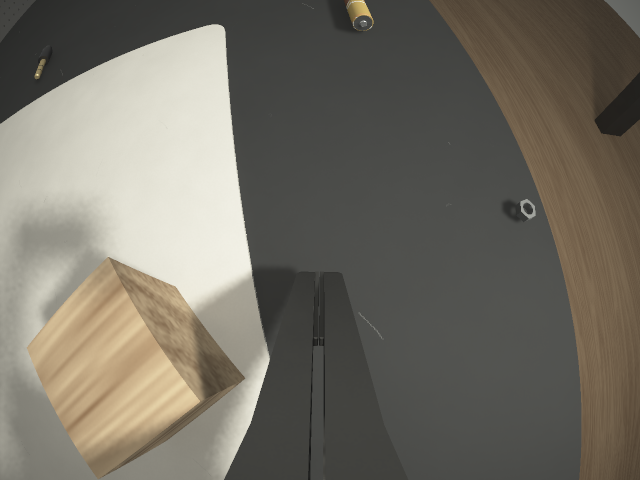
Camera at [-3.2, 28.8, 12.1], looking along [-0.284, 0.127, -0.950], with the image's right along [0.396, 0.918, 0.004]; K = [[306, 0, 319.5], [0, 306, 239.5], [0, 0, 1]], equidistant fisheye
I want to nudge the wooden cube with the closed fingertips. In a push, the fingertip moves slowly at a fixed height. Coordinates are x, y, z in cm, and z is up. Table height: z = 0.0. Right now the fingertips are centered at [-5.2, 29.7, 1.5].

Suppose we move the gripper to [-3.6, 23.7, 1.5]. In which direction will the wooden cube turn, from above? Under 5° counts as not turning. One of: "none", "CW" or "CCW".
CW
